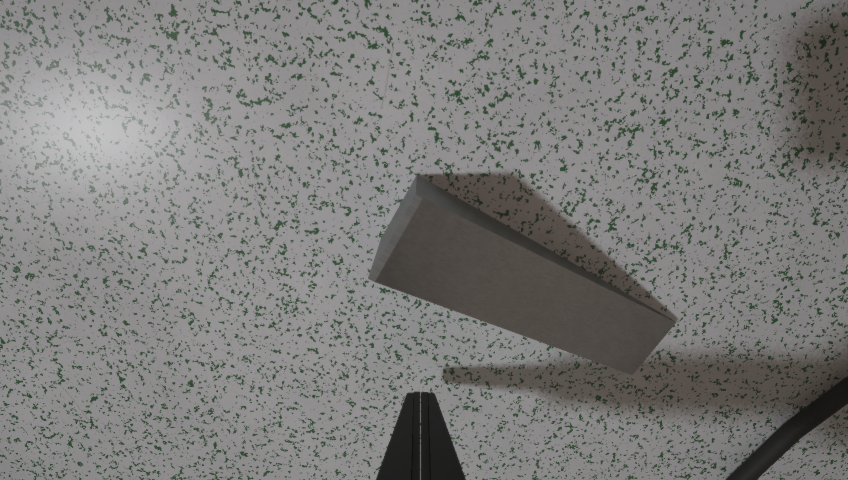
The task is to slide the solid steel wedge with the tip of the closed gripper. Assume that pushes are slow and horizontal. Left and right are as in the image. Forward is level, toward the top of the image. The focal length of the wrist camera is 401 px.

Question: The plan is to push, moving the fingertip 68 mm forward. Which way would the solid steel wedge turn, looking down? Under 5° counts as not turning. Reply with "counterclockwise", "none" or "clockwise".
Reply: clockwise
